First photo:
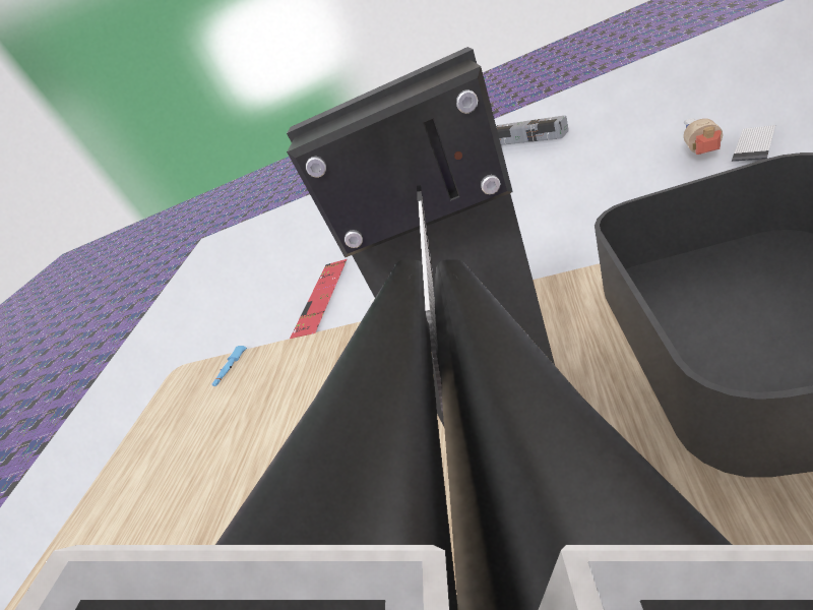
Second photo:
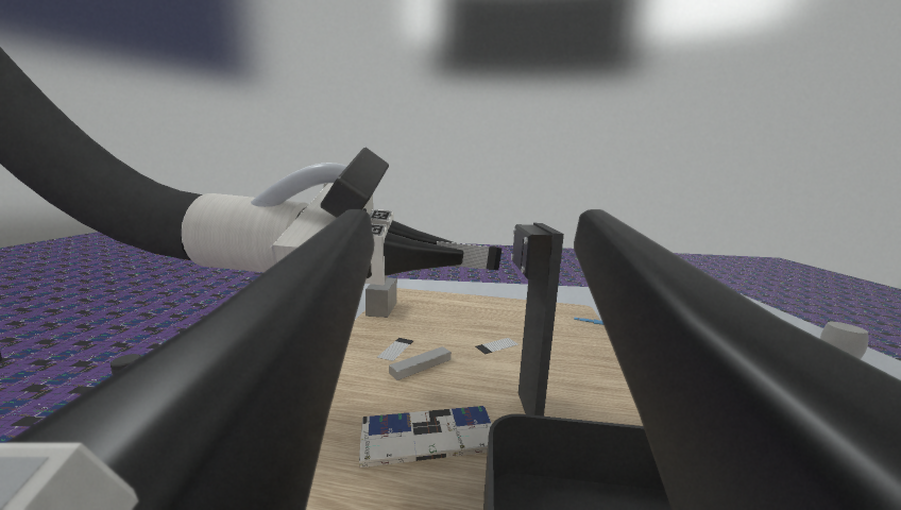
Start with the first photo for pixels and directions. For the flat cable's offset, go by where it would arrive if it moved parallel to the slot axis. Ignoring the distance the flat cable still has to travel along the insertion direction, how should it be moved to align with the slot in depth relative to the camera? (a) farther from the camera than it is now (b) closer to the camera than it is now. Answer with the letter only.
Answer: b

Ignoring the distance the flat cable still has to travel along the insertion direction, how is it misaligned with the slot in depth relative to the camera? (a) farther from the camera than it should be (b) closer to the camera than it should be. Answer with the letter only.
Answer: a

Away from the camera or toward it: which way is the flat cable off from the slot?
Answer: away

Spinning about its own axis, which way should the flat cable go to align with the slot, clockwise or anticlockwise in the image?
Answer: It should go anticlockwise.

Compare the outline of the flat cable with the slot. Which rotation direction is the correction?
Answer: Counterclockwise

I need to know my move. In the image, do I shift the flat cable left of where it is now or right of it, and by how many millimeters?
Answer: Right of it, 9.2 mm

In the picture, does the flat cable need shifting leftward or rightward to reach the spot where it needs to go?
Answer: It needs shifting rightward.

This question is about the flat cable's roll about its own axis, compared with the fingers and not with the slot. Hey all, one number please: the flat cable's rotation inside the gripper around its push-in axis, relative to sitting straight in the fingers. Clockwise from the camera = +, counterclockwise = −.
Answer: -9°

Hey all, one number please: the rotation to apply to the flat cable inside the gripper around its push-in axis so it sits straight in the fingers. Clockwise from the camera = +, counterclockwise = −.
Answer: 9°

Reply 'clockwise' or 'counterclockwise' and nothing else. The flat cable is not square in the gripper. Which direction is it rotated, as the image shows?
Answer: counterclockwise

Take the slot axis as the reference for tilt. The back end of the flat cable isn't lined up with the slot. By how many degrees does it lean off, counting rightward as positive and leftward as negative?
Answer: -3°

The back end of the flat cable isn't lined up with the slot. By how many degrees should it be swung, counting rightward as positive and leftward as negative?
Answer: +3°

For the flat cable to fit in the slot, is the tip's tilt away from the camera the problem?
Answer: Yes

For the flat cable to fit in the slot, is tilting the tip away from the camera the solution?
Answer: No

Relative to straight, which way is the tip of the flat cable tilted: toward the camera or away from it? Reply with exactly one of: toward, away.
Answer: away
